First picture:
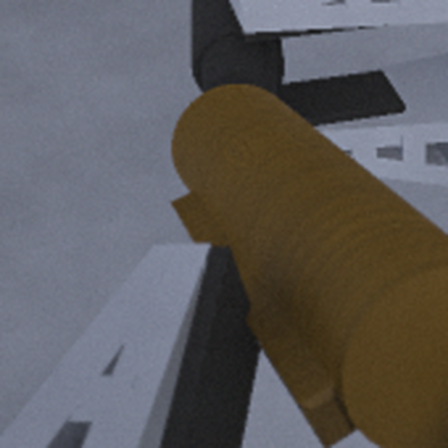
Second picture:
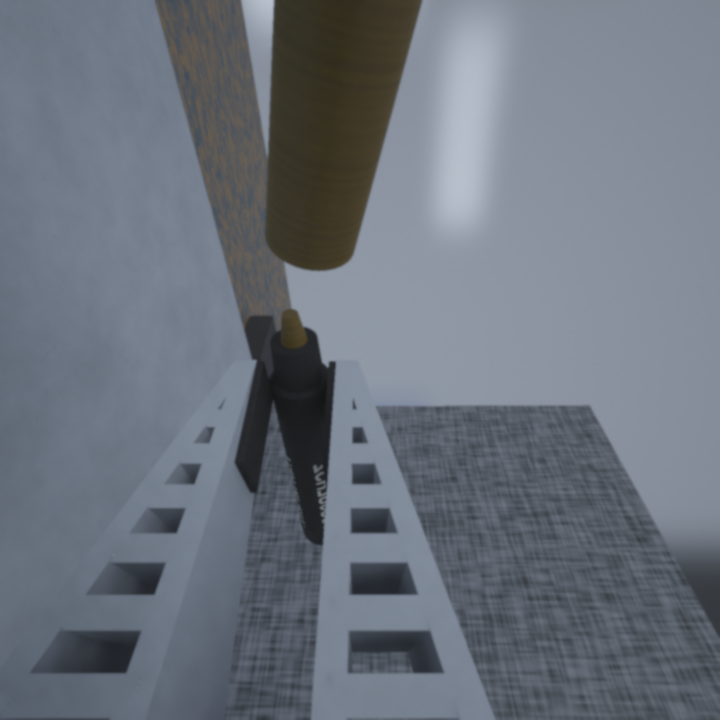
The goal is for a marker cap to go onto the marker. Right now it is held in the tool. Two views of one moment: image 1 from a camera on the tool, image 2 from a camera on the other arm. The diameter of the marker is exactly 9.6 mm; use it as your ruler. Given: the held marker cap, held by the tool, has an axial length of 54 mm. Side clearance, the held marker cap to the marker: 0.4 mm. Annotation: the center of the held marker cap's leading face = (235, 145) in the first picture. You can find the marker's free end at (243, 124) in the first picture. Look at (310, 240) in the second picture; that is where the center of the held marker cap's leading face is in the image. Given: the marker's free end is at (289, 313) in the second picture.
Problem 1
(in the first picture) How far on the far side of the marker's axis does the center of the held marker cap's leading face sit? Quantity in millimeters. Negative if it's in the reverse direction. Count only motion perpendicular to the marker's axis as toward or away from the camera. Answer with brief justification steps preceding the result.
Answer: The first picture: leading end at (235, 145), marker at (243, 124)
The second picture: leading end at (310, 240), marker at (289, 313)
Let g be the gap along the axis, d the offset away from the first picture's camera, and s the offset to the right in the first picture
s ≈ -1.0 mm
In the first picture it looks 2.2 mm out along the axis: 0.5 g + 0.87 d + 0.01 s = 2.2
In the second picture it looks 10.4 mm out along the axis: 0.83 g + 0.14 d - 0.54 s = 10.4
Solving: g = 12.7 mm, d = -4.7 mm
Final answer: -4.7
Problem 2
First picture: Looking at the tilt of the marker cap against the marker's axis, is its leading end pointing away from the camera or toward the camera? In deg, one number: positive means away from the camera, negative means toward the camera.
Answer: +15
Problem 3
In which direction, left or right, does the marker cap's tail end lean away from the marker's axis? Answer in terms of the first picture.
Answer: Right
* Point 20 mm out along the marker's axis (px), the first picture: (250, 219)
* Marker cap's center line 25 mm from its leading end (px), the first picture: (305, 219)
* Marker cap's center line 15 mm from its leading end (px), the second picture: (326, 141)
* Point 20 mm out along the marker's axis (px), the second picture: (270, 192)
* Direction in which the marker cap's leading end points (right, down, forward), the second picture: [-0.22, 0.56, 0.80]
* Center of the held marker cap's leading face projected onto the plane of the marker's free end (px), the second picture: (318, 310)
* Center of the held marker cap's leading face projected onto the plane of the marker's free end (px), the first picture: (232, 89)
